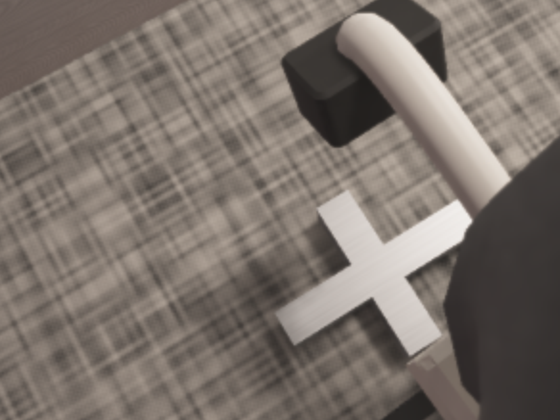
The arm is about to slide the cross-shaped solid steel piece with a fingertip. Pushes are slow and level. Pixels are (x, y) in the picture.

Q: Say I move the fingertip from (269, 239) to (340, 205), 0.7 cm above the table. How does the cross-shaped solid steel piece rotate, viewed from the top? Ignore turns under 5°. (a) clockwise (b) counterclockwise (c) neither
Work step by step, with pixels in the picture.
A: In the picture, it goes mostly right.
The center of mass is at (376, 274).
The push's line passes above the center of mass.
Pushing right, above the center of mass, turns it clockwise.
Answer: a
